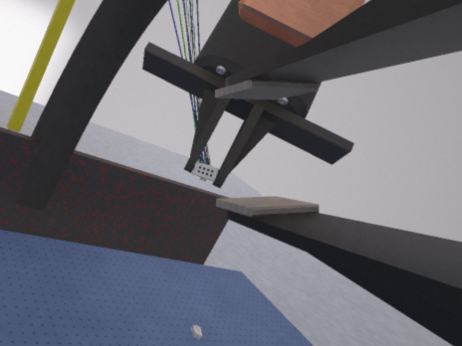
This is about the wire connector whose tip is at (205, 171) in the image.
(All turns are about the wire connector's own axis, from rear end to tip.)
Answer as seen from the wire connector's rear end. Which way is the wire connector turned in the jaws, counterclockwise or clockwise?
Clockwise
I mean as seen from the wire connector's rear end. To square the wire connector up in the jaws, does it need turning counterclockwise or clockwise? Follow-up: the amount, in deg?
9° counterclockwise
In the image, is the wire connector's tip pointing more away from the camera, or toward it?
Toward
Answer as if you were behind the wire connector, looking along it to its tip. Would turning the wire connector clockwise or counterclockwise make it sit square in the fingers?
Counterclockwise
